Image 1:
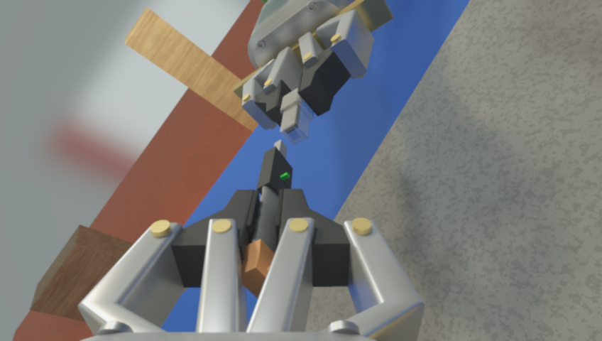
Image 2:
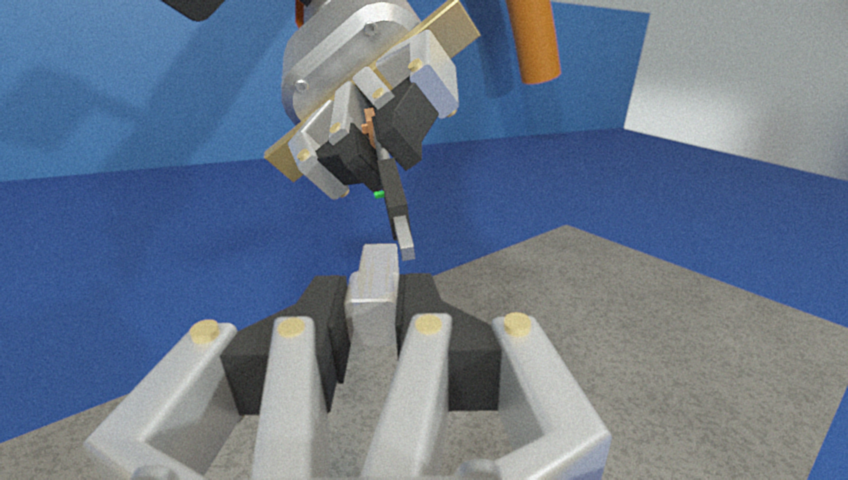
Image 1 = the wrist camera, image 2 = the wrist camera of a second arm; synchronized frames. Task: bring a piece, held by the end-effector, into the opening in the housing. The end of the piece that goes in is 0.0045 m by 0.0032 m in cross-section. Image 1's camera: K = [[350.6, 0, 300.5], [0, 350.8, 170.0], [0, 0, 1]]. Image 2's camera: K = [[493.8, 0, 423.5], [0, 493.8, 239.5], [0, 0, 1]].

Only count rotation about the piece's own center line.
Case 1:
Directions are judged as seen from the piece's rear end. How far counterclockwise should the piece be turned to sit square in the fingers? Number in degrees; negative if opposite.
-31
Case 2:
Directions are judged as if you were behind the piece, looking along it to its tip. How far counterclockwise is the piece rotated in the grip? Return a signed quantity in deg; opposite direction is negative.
31
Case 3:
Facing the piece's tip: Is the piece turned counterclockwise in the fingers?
no
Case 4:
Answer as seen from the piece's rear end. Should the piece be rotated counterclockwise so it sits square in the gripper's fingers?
no
